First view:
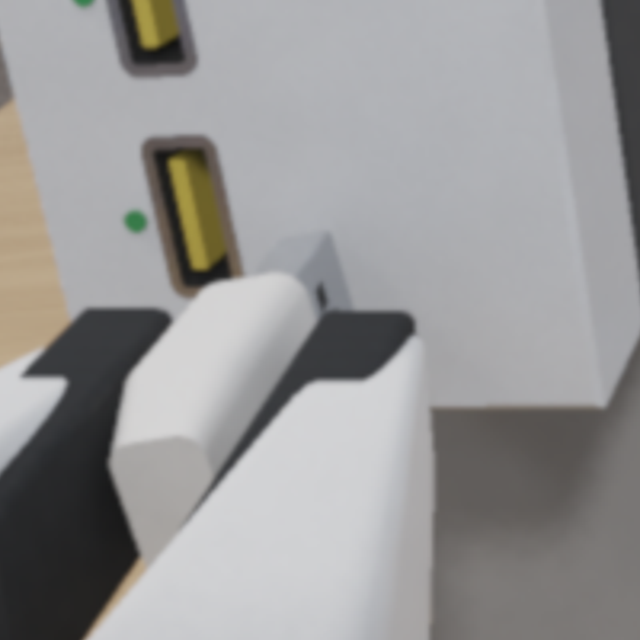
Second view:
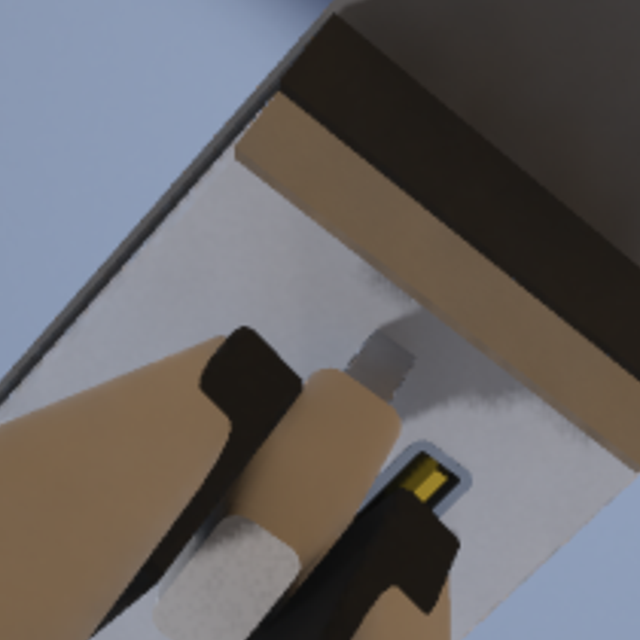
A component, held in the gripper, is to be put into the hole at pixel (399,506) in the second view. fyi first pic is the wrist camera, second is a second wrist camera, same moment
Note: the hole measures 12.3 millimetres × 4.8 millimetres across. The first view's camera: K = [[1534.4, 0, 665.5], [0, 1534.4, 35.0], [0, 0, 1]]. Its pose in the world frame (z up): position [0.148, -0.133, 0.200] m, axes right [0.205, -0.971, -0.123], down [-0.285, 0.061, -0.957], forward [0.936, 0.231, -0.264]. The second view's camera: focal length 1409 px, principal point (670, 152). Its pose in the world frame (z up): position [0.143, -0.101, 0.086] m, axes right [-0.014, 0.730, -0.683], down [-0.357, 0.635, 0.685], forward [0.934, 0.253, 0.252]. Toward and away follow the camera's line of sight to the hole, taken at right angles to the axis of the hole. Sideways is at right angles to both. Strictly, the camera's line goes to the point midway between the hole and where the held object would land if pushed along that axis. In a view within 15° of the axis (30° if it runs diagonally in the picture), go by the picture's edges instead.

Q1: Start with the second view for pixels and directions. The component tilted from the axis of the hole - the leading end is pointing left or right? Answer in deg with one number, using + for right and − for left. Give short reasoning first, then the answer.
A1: Leading end at (359, 390)
30 mm back along its center line: (230, 583)
If it were straight, that would be at (275, 616)
The difference has a component of 52.3 px left
At about 14.94 px/mm, that's 52.3 / 14.94 = 3.5 mm
Its back end leans asin(3.5 / 30) = 7° that way, so its leading end points right
Answer: 7
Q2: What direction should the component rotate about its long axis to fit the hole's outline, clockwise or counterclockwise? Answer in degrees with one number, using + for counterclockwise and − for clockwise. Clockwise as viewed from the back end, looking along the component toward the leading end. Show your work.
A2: Across its leading end, its midline runs from (338, 375) to (380, 405)
Matched to the hole, that would run from (340, 373) to (378, 406)
So it's rolled about 6° counterclockwise
Answer: -6
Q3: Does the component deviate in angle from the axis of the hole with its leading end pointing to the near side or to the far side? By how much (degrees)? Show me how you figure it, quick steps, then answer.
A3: Leading end at (359, 390)
30 mm back along its center line: (230, 583)
If it were straight, that would be at (275, 616)
The difference has a component of 18.0 px to the near side
At about 11.93 px/mm, that's 18.0 / 11.93 = 1.5 mm
Its back end leans asin(1.5 / 30) = 3° that way, so its leading end points to the far side
Answer: far side, 3 deg
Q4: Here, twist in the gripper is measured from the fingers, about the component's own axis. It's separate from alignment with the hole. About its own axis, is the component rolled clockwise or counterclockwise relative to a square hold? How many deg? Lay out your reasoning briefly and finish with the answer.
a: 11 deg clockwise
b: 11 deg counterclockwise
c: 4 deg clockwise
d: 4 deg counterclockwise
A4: Across its leading end, its midline runs from (338, 375) to (380, 405)
Square in the fingers, that would run from (341, 372) to (377, 408)
So it's rolled about 11° counterclockwise
Answer: b
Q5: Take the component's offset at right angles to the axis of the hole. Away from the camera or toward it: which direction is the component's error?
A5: Toward the camera.
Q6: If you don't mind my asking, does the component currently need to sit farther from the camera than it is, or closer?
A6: farther
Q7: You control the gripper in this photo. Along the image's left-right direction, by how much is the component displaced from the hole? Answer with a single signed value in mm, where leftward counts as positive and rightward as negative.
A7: +6.6 mm
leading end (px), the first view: (325, 300)
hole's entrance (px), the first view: (193, 218)
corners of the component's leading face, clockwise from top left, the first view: (278, 237), (331, 228), (371, 361), (319, 370)
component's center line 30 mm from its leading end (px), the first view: (184, 511)
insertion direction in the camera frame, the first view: [0.20, -0.29, 0.94]
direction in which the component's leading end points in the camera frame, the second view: [0.08, -0.27, 0.96]
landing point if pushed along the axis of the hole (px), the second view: (360, 387)
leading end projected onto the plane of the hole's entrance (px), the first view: (327, 297)
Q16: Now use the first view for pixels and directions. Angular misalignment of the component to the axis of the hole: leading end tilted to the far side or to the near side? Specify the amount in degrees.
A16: far side, 6 deg
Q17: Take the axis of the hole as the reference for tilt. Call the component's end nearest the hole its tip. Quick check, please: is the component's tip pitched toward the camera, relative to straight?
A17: No
